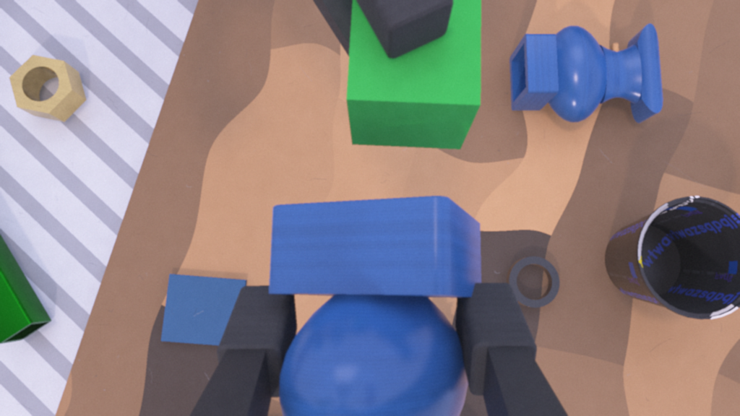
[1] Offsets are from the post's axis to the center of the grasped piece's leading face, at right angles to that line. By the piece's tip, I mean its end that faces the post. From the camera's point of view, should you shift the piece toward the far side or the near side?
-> The near side
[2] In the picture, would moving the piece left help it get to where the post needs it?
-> No
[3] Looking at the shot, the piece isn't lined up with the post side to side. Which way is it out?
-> Left
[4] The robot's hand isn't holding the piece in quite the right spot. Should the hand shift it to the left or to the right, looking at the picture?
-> It should shift it to the right.
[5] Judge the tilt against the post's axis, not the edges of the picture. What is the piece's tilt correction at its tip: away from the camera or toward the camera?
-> The tip needs 3.1° away from the camera.
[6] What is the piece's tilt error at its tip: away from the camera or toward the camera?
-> The tip is off by 3.1° toward the camera.
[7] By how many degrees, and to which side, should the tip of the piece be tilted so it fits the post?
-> 1.9° to the right
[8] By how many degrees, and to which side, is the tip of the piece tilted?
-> 1.9° to the left
